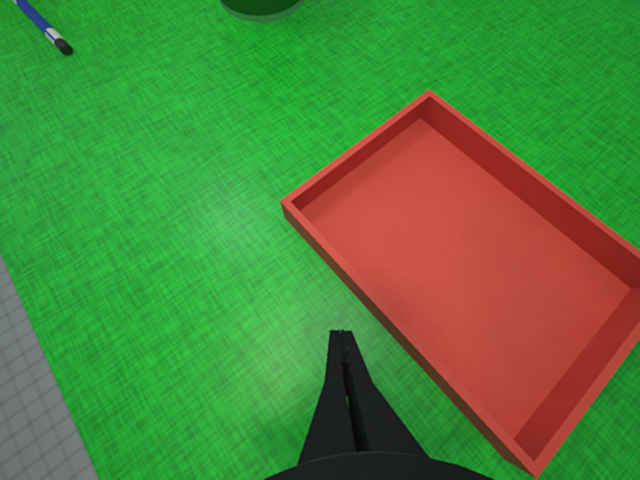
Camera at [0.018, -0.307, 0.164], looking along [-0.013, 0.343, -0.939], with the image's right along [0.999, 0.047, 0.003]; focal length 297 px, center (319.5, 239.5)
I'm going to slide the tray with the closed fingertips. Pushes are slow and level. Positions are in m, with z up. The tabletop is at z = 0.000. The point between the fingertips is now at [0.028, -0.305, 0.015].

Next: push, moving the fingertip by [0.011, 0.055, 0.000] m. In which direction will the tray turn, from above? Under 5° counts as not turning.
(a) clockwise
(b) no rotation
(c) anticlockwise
a

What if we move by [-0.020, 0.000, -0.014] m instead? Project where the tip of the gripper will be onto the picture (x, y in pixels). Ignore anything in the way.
[300, 343]

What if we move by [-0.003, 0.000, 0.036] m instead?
[339, 342]

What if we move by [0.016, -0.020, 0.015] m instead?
[381, 399]

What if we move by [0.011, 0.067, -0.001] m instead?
[361, 217]
